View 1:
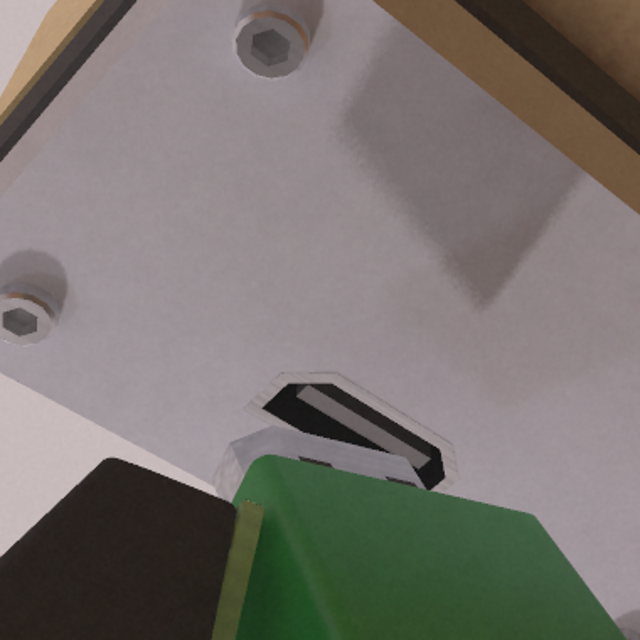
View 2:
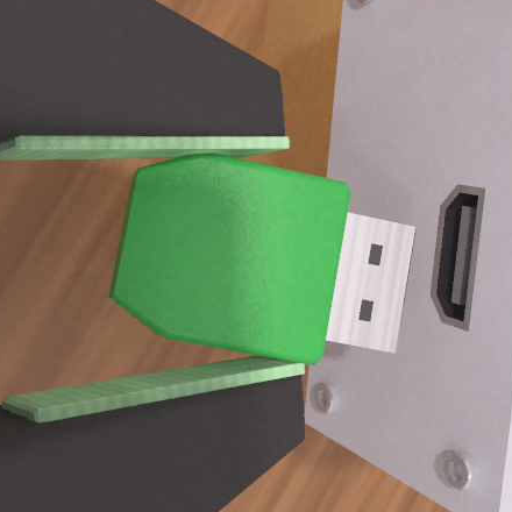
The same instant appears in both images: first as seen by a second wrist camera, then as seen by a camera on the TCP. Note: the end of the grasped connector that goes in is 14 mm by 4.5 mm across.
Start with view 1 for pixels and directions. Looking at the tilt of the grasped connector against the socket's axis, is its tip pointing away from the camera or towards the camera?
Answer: away
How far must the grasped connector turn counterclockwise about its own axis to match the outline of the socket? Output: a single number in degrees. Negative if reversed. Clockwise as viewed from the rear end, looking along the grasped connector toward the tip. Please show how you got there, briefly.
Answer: Across its tip, its midline runs from [310, 498] to [340, 439]
Matched to the socket, that would run from [304, 496] to [346, 441]
So it's rolled about 11° counterclockwise
Answer: -11
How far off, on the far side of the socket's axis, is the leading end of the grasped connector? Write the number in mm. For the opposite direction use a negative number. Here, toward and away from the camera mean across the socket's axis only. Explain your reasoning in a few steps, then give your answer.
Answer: View 1: tip at [325, 469], socket at [364, 436]
View 2: tip at [399, 290], socket at [455, 255]
Let g be the gap along the axis, d the offset away from view 1's camera, and s the offset to the right in view 1
s ≈ -2.5 mm
In view 1 it looks 2.1 mm out along the axis: 0.69 g + 0.73 d + 0.01 s = 2.1
In view 2 it looks 6.2 mm out along the axis: 0.71 g - 0.63 d + 0.31 s = 6.2
Solving: g = 6.7 mm, d = -3.5 mm
Answer: -3.5
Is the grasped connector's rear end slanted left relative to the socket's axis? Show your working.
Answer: Tip at [325, 469]
10 mm back along its center line: [375, 562]
If it were straight, that would be at [317, 592]
The difference has a component of 56.6 px right
At about 17.49 px/mm, that's 56.6 / 17.49 = 3.2 mm
Its rear end leans asin(3.2 / 10) = 19° that way, so its tip points left
Answer: no
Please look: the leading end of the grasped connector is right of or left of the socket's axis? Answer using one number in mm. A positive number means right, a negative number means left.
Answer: -2.5
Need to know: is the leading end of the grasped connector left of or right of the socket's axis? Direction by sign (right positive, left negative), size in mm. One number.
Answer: -2.5
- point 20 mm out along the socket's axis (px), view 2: [311, 257]
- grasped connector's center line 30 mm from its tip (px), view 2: [136, 237]
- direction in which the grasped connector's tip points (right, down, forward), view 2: [0.97, 0.20, 0.16]
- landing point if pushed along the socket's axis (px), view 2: [444, 288]
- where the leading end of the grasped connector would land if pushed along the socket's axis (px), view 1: [330, 399]
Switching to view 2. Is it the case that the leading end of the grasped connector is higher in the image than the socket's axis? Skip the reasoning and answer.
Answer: no
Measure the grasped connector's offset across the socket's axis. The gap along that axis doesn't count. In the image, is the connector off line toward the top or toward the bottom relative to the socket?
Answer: Toward the bottom
